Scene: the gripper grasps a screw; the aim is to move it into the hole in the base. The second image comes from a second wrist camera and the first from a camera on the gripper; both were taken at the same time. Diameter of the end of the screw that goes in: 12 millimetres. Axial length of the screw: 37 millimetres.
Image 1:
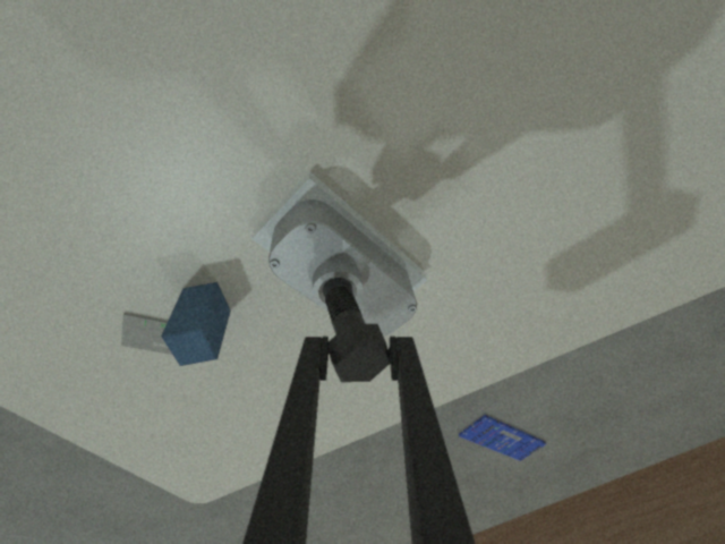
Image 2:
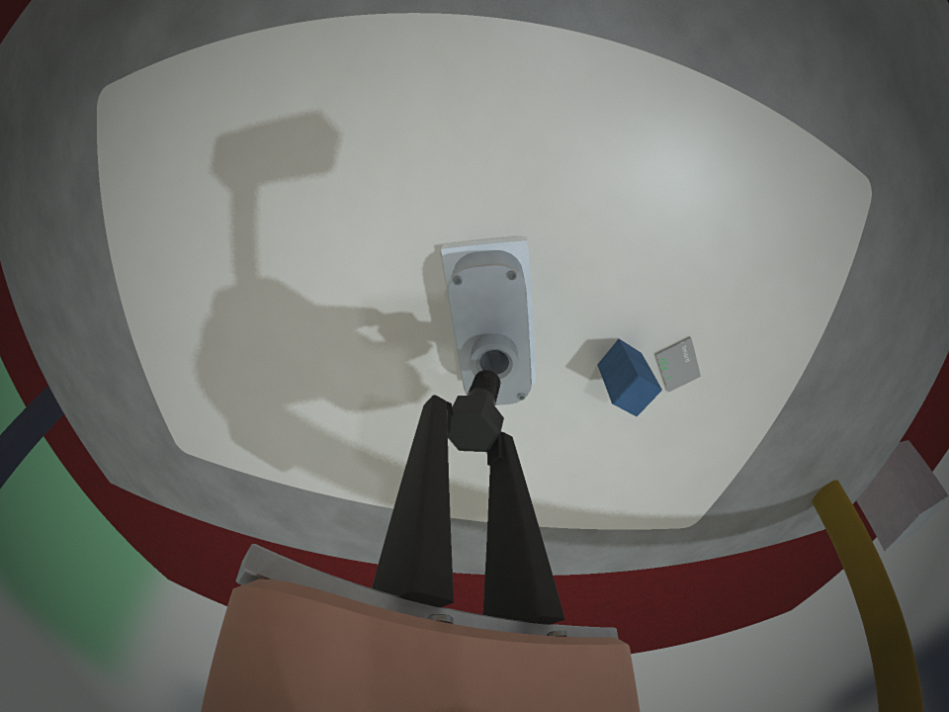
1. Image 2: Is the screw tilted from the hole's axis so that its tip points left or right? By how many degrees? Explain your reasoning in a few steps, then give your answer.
Tip at [487, 381]
30 mm back along its center line: [473, 421]
If it were straight, that would be at [485, 429]
The difference has a component of 11.6 px left
At about 2.75 px/mm, that's 11.6 / 2.75 = 4.2 mm
Its back end leans asin(4.2 / 30) = 8° that way, so its tip points right
Answer: Right, 8 degrees
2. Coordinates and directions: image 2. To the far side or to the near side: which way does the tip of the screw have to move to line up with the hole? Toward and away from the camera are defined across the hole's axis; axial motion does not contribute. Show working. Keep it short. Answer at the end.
Image 2: tip at [487, 381], hole at [494, 364]
Image 1: tip at [338, 296], hole at [337, 292]
Let g be the gap along the axis, d the offset away from image 2's camera, and s the offset to the right in image 2
s ≈ -2.7 mm
In image 2 it looks 7.3 mm out along the axis: 0.55 g + 0.84 d + 0.01 s = 7.3
In image 1 it looks 1.8 mm out along the axis: 0.61 g - 0.64 d + 0.47 s = 1.8
Solving: g = 8.4 mm, d = 3.2 mm
Answer: Near side
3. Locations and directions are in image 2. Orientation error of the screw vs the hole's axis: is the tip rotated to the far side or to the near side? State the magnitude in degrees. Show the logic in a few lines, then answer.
If it were straight, the screw would be seen about 36° from end-on
It's seen about 31° from end-on
Its back end leans 36 - 31 = 5° to the near side, so its tip points to the far side
Answer: Far side, 5 degrees
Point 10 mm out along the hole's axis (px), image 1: [338, 307]
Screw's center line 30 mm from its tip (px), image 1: [358, 349]
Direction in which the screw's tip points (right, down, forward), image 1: [-0.26, -0.56, 0.79]
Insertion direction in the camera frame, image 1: [-0.09, -0.58, 0.81]
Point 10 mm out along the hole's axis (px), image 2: [494, 377]
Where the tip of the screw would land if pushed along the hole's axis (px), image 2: [488, 370]
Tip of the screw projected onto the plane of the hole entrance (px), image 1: [337, 284]
